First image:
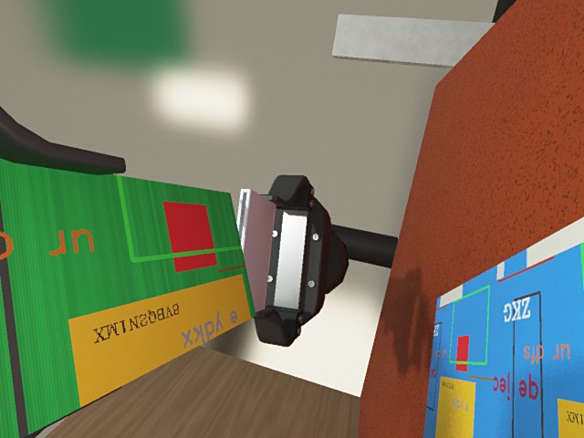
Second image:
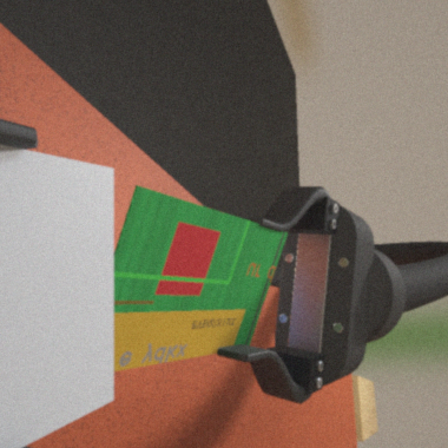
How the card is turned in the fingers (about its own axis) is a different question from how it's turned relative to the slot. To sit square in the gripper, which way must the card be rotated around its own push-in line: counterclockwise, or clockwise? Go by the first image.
It must be rotated clockwise, by 15 degrees.

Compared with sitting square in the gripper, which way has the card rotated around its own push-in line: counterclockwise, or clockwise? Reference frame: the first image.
It has rotated counterclockwise, by 15 degrees.

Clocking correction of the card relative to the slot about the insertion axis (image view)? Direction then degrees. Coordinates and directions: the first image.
CW 18 deg

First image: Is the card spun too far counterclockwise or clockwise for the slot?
Counterclockwise

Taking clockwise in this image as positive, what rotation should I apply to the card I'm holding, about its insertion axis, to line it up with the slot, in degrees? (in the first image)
+18°

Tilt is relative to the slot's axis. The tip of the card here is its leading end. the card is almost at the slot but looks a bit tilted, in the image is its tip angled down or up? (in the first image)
its tip is angled up.

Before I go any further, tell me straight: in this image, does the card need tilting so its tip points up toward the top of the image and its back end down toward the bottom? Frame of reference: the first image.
No

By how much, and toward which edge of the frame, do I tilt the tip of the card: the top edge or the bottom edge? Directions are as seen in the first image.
8° toward the bottom edge

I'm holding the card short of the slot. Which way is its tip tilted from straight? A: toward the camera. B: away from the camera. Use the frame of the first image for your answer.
A

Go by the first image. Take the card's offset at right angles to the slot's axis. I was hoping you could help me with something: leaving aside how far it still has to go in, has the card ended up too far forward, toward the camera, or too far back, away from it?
forward
